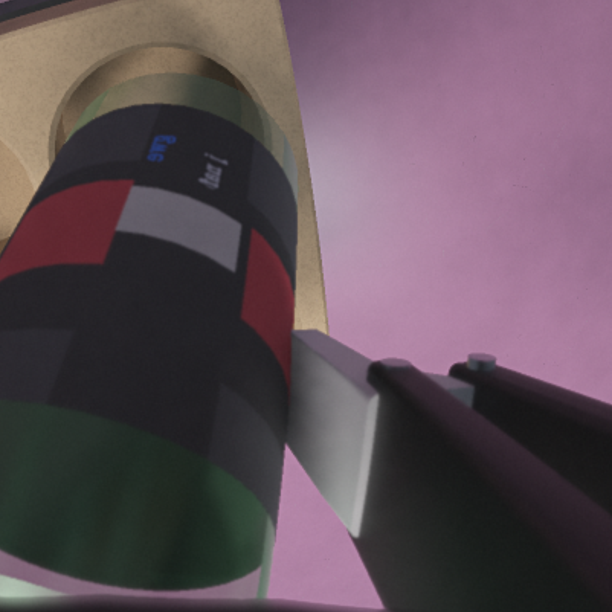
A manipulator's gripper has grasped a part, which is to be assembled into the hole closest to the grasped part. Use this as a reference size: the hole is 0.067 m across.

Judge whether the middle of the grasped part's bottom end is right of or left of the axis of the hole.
right
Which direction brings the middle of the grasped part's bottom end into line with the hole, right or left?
left
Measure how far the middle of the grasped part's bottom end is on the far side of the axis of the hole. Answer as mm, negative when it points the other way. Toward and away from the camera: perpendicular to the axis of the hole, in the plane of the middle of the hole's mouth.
0
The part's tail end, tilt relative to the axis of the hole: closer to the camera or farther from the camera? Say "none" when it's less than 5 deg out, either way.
farther
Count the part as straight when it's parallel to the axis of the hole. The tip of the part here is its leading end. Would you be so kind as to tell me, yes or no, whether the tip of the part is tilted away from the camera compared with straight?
No
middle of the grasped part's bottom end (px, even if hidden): (180, 176)
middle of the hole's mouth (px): (161, 154)
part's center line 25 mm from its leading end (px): (165, 231)
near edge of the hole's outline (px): (133, 52)
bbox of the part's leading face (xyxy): [75, 76, 290, 260]
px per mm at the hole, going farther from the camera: 3.0
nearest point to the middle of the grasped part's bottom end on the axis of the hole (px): (167, 181)
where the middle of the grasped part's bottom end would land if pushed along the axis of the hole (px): (172, 150)
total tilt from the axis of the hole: 19 deg
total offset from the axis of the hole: 4 mm
